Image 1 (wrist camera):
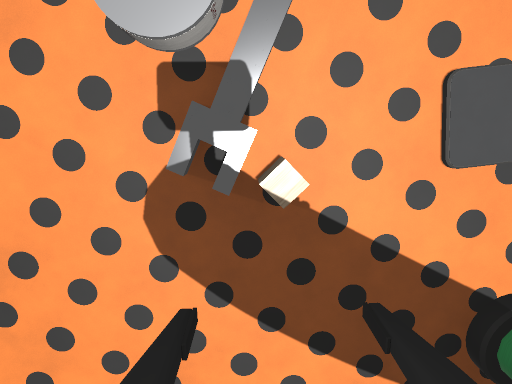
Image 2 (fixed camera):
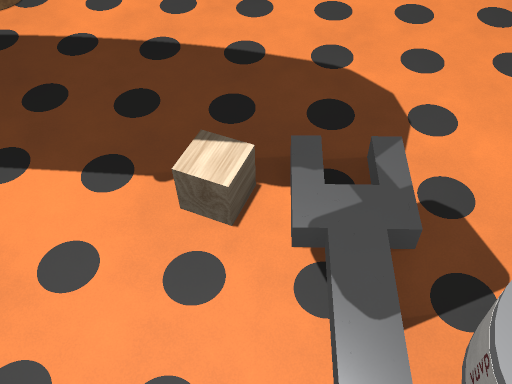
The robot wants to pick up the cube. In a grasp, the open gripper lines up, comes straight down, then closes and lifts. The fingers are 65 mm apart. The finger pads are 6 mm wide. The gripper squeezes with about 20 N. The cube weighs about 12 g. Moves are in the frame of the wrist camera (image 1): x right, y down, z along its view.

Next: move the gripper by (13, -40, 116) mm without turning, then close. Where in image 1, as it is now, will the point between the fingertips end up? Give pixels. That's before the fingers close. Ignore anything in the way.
(284, 200)

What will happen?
It slips out as the fingers close.

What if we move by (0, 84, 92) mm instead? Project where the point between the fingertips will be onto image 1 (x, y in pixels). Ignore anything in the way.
(269, 375)

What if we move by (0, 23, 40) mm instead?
(273, 324)
